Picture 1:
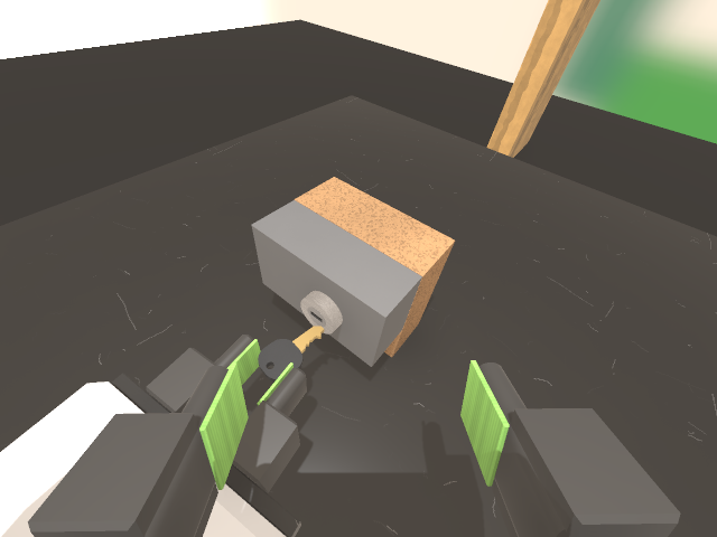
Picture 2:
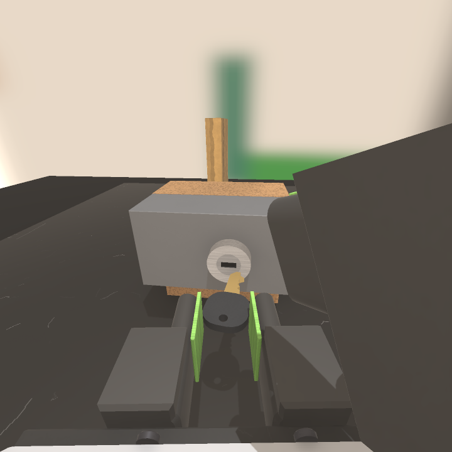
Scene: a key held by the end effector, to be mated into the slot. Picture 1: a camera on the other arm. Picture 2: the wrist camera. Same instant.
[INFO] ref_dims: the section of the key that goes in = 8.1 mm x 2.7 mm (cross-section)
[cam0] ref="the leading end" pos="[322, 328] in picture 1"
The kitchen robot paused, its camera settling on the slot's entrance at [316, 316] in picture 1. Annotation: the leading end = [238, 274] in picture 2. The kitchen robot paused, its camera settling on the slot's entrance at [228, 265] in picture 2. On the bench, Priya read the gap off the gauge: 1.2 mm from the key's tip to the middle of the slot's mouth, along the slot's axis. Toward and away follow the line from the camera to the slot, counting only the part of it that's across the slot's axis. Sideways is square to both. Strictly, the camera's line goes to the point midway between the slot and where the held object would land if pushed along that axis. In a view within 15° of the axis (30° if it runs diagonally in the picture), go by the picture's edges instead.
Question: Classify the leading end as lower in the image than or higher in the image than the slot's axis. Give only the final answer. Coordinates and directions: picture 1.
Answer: Lower

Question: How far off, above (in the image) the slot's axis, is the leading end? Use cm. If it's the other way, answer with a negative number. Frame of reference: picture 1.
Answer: -0.73

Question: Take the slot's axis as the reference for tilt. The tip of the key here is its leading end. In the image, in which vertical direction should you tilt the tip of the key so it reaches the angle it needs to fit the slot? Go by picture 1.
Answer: Up

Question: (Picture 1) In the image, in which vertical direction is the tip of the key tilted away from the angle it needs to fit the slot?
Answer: Down

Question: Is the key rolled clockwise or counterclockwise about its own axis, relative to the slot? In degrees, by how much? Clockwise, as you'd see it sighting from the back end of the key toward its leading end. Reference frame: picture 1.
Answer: 0°

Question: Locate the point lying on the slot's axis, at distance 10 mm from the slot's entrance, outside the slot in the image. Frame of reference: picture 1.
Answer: [303, 328]

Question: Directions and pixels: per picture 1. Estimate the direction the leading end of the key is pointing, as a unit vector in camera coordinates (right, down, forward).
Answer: [0.71, -0.47, 0.52]

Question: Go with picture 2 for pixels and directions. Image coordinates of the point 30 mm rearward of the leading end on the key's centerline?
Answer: [225, 313]

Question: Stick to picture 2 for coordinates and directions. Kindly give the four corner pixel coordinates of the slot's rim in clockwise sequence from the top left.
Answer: [220, 262], [236, 262], [236, 268], [220, 267]

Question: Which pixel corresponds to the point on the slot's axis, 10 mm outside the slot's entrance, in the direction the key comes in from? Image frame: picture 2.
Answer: [226, 275]

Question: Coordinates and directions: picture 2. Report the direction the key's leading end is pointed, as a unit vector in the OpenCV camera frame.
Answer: [0.24, -0.40, 0.88]

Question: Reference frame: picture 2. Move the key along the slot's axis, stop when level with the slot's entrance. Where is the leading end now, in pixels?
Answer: [238, 272]

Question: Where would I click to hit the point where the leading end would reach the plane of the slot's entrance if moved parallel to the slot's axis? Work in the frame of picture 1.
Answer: [324, 327]
